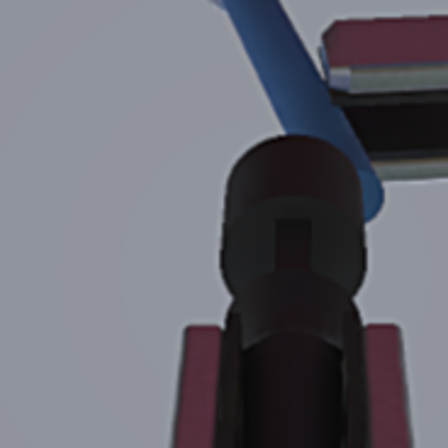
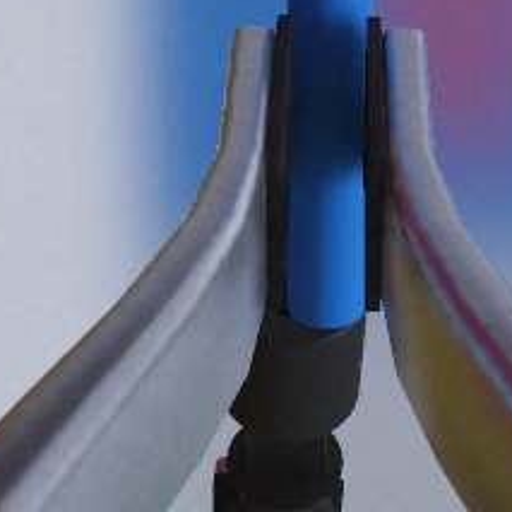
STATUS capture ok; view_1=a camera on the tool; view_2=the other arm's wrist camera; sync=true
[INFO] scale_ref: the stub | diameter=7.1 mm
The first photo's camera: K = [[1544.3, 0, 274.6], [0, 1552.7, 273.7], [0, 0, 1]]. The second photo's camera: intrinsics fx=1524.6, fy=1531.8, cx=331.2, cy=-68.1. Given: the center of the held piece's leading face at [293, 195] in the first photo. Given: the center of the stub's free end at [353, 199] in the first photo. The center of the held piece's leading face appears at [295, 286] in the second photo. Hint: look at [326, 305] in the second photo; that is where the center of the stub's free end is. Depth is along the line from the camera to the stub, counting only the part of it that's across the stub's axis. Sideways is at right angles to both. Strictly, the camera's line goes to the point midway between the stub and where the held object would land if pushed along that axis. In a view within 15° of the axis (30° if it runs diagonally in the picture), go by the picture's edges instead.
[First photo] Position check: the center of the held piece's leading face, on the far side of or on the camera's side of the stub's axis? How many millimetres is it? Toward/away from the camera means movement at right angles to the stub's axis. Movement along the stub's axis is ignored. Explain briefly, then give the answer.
The first photo: leading end at [293, 195], stub at [353, 199]
The second photo: leading end at [295, 286], stub at [326, 305]
Let g be the gap along the axis, d the offset away from the first photo's camera, and s the offset to the right in the first photo
s ≈ -5.4 mm
In the first photo it looks -3.2 mm out along the axis: 0.55 g + 0.84 d + 0.03 s = -3.2
In the second photo it looks -1.7 mm out along the axis: 0.82 g + 0.23 d + 0.52 s = -1.7
Solving: g = 2.9 mm, d = -5.5 mm
Final answer: Camera's side, 5.5 mm
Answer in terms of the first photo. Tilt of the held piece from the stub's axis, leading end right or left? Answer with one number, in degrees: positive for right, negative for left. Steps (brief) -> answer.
Leading end at [293, 195]
30 mm back along its center line: [293, 355]
If it were straight, that would be at [370, 363]
The difference has a component of 64.9 px left
At about 11.6 px/mm, that's 64.9 / 11.6 = 5.6 mm
Its back end leans asin(5.6 / 30) = 11° that way, so its leading end points right
Final answer: +11
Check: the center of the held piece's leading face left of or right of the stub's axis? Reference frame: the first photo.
Left
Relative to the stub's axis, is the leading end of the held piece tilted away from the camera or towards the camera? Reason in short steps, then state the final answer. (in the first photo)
Leading end at [293, 195]
30 mm back along its center line: [293, 355]
If it were straight, that would be at [370, 363]
The difference has a component of 35.5 px towards the camera
At about 9.2 px/mm, that's 35.5 / 9.2 = 3.9 mm
Its back end leans asin(3.9 / 30) = 7° that way, so its leading end points away from the camera
Final answer: Away
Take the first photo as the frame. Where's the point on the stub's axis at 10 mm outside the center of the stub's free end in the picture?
[378, 248]
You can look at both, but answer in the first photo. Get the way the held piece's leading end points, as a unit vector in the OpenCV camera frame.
[0.01, -0.50, 0.87]
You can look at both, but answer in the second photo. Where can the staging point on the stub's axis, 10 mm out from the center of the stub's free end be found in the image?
[325, 396]
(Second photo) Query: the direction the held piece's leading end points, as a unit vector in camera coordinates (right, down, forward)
[0.05, -0.83, -0.56]
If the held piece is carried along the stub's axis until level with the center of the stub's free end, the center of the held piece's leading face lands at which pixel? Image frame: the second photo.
[295, 260]
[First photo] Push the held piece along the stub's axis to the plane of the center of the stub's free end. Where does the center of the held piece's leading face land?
[287, 182]
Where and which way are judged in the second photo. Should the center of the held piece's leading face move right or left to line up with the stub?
Right
